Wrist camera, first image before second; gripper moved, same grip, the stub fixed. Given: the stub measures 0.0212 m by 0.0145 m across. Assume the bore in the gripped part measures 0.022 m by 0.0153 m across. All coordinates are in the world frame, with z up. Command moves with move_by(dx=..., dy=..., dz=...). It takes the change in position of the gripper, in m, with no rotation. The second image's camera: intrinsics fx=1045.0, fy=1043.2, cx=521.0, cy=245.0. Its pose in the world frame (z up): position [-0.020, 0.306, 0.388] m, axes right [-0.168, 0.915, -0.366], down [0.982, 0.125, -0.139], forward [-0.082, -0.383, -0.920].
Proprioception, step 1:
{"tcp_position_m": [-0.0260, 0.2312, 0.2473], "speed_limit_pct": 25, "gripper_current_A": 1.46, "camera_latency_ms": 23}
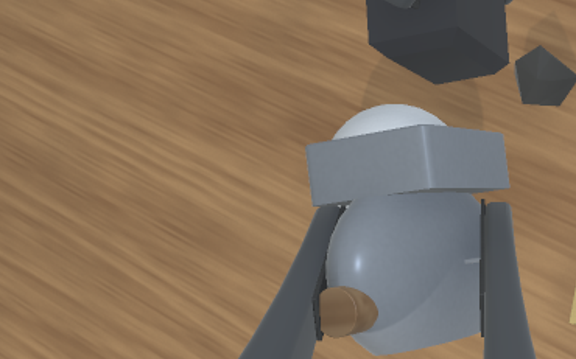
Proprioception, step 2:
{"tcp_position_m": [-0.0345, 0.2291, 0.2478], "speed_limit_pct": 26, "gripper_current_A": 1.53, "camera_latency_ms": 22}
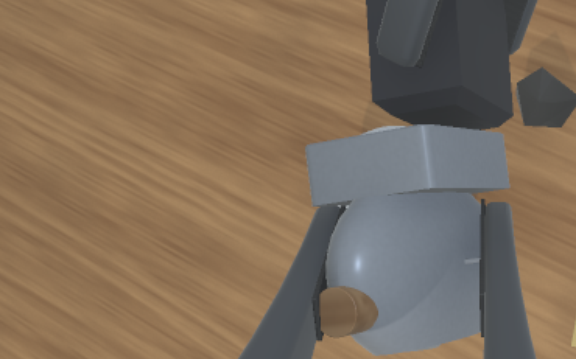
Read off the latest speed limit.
26%

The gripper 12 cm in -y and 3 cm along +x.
move_by(dx=0.0300, dy=-0.1200, dz=0.0000)

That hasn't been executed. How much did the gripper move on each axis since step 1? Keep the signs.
[-0.0085, -0.0021, 0.0005]
